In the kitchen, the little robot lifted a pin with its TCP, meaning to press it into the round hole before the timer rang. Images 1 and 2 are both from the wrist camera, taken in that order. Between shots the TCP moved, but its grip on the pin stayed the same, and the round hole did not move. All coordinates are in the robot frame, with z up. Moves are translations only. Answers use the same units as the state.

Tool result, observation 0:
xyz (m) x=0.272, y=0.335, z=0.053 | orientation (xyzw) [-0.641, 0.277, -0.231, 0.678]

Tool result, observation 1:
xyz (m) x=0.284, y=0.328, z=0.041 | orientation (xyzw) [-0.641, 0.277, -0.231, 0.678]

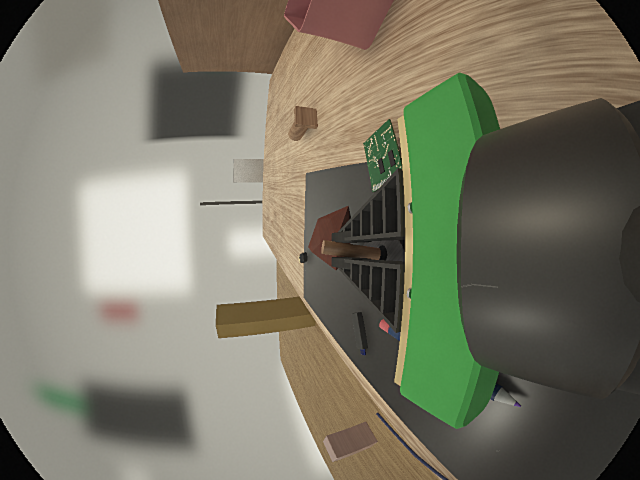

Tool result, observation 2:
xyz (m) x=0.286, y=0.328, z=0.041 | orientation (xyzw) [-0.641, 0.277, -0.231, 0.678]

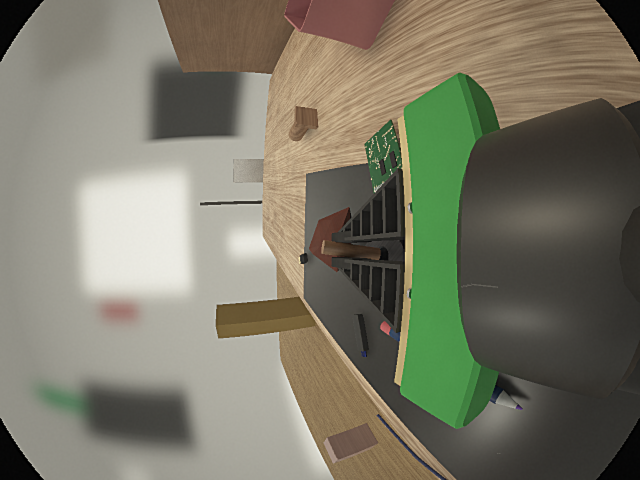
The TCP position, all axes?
x=0.286, y=0.328, z=0.041
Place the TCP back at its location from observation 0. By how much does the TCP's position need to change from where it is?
x=-0.014, y=0.007, z=0.012
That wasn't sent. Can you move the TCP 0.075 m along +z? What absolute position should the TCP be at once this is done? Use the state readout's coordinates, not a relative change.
x=0.286, y=0.328, z=0.116
